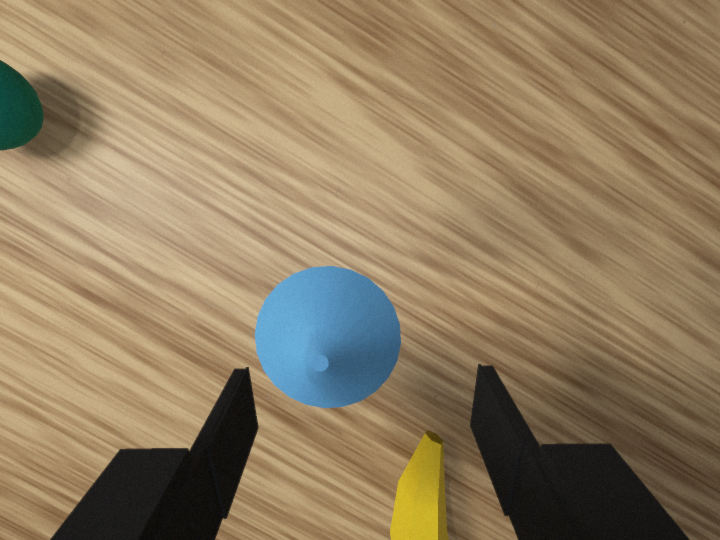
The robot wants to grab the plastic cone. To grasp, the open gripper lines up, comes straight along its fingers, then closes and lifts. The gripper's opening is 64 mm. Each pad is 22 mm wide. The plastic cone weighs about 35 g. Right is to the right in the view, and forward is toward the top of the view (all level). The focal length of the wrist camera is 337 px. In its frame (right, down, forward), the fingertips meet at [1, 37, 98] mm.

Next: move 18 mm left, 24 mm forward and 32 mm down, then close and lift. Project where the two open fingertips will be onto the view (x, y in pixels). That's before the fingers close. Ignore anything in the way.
[230, 296] and [399, 294]

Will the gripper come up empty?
Yes
